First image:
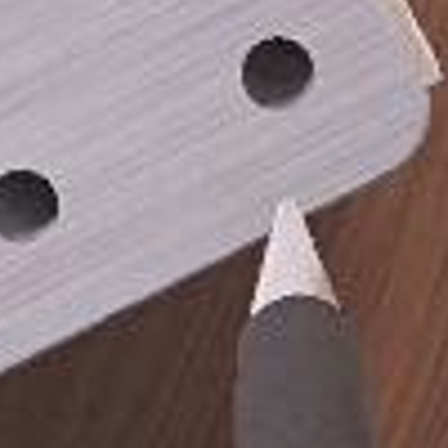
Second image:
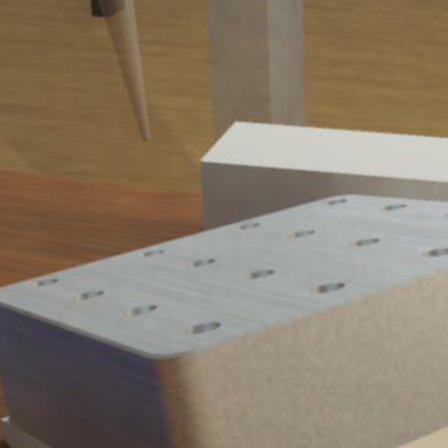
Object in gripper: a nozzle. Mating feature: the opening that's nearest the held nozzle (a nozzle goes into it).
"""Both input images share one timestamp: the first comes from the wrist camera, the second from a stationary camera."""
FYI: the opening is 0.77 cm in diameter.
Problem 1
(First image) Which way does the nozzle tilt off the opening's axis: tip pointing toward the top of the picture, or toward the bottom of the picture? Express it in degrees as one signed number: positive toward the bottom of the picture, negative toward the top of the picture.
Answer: -1
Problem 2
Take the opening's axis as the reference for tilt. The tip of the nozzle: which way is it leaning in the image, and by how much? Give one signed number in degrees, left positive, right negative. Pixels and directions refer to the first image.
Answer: 3°
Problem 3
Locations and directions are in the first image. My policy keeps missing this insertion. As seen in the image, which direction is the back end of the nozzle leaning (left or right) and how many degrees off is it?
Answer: Right, 3 degrees
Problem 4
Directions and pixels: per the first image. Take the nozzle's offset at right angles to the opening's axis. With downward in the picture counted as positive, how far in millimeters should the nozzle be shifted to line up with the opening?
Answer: -3.4 mm
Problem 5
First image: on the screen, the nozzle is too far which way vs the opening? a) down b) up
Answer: a
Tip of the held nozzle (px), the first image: [287, 206]
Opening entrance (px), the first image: [278, 73]
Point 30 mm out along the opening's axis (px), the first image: [262, 139]
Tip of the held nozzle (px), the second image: [146, 139]
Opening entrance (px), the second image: [201, 328]
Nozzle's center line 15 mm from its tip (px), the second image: [129, 62]
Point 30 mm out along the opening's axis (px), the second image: [173, 180]
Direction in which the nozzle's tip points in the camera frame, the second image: [0.17, 0.96, 0.22]
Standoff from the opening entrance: 38.9 mm
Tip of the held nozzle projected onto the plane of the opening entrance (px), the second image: [184, 334]
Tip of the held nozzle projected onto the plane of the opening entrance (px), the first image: [302, 106]
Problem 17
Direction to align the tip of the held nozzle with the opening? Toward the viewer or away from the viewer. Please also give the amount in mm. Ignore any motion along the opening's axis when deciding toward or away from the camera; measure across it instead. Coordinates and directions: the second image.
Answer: 2.3 mm away
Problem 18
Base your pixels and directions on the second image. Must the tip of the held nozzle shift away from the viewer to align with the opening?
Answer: Yes
